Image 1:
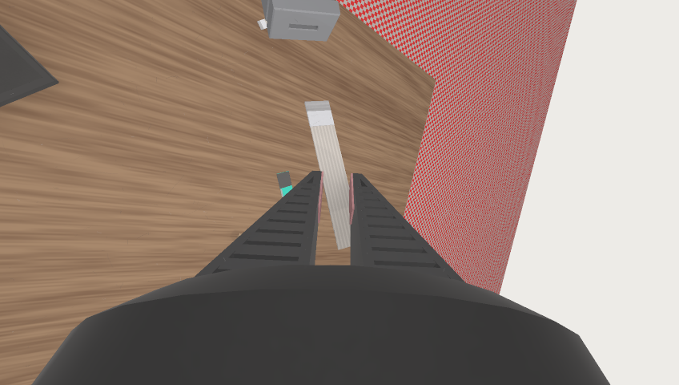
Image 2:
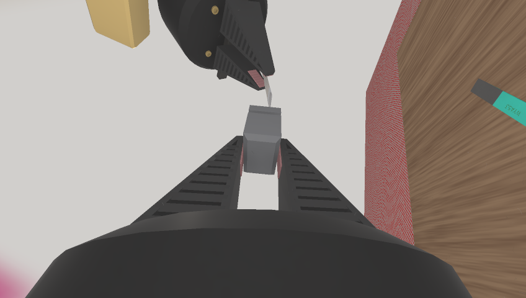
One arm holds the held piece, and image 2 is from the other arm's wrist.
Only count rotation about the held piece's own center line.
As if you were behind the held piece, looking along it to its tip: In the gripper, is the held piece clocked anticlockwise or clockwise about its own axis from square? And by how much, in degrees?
17° clockwise
